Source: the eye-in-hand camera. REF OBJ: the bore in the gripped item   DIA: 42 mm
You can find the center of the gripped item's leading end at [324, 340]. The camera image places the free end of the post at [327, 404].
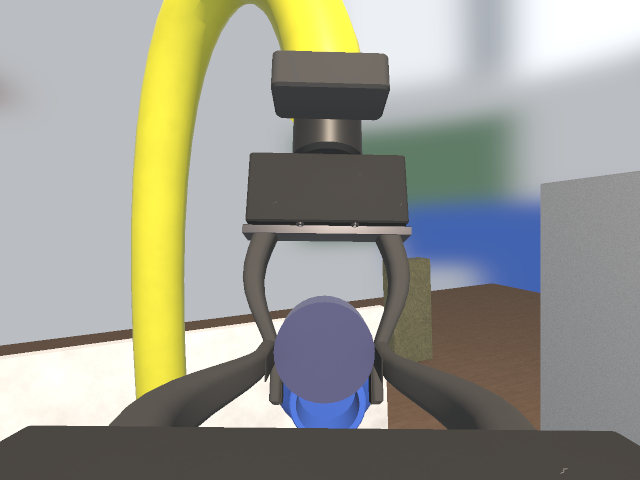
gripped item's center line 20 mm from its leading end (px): [324, 352]
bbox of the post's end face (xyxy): [290, 367, 364, 441]
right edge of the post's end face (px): [364, 401]
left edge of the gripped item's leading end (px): [279, 343]
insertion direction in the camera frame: [-0.03, 0.01, 1.00]
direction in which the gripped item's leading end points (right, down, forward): [-0.01, 0.01, 1.00]
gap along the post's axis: 3.4 mm
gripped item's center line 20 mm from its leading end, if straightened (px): [325, 352]

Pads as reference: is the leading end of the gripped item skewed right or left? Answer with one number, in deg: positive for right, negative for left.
0

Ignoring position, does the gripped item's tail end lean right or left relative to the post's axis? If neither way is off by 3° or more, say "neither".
neither

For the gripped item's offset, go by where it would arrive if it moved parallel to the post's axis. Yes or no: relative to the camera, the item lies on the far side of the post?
No

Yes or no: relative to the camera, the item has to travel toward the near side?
No
